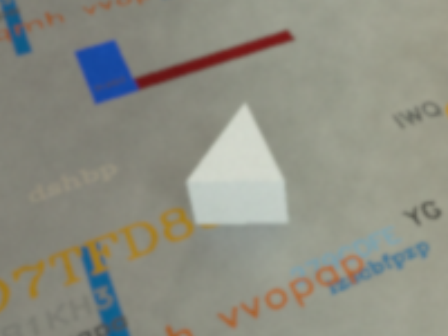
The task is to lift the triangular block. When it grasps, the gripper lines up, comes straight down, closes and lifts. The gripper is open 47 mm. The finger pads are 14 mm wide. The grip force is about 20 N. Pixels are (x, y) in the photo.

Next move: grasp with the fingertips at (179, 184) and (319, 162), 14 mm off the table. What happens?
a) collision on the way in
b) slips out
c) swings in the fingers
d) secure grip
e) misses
d
